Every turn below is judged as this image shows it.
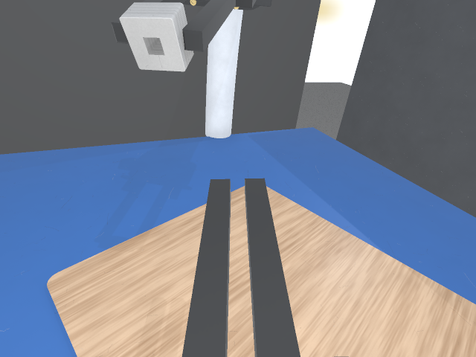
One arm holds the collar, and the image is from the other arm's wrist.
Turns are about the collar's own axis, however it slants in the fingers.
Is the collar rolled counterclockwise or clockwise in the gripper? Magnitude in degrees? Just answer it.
4° counterclockwise

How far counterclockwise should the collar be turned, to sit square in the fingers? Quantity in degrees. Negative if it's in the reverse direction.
-4
